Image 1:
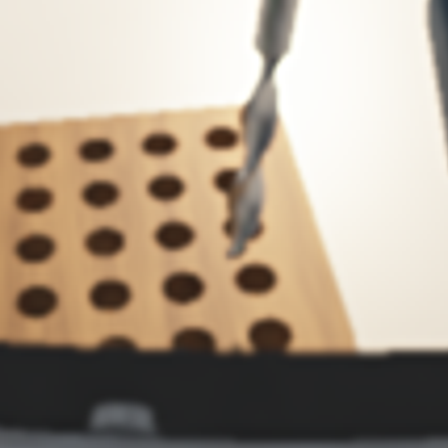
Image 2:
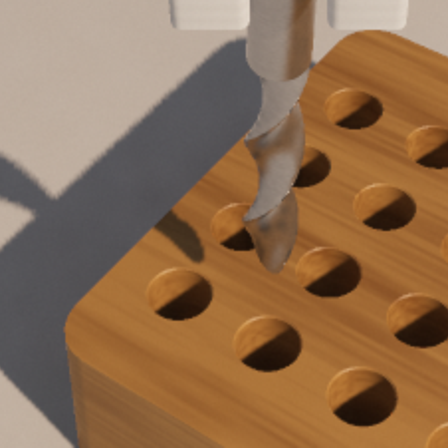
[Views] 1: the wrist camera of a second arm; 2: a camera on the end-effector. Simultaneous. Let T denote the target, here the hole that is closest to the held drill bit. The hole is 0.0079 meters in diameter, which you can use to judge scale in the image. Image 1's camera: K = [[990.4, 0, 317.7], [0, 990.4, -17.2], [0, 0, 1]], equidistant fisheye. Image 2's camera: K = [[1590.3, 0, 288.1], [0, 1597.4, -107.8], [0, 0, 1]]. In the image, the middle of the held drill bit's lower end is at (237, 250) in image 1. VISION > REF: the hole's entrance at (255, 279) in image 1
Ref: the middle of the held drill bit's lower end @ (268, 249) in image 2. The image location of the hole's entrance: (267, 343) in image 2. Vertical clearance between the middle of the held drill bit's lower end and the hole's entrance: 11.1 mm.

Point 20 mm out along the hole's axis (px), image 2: (266, 226)
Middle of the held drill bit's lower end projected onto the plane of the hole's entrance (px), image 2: (269, 312)

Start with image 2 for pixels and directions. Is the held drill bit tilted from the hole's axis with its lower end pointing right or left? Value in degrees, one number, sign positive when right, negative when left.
-2
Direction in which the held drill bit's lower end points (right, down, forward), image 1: [-0.17, 0.92, 0.35]
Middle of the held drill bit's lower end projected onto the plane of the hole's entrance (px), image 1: (237, 292)

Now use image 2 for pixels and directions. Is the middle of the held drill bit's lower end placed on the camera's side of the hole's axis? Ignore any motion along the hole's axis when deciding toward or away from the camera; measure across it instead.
No

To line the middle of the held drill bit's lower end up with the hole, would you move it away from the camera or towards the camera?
Towards
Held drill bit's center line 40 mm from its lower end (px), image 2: (279, 47)

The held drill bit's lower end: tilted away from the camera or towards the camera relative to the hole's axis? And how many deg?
Away, 13°

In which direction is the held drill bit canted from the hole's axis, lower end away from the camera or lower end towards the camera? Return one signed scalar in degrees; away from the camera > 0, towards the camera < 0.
13
